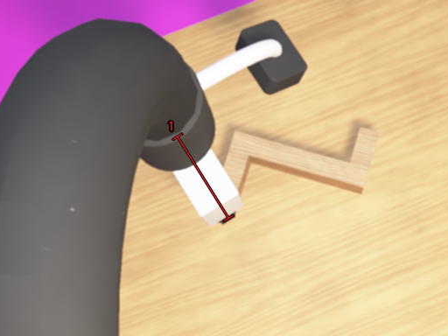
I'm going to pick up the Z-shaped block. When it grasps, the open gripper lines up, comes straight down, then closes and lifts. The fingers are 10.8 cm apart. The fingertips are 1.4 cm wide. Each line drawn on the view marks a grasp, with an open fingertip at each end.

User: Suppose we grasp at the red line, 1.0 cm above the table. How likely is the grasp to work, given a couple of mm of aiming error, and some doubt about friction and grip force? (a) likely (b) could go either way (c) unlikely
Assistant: c
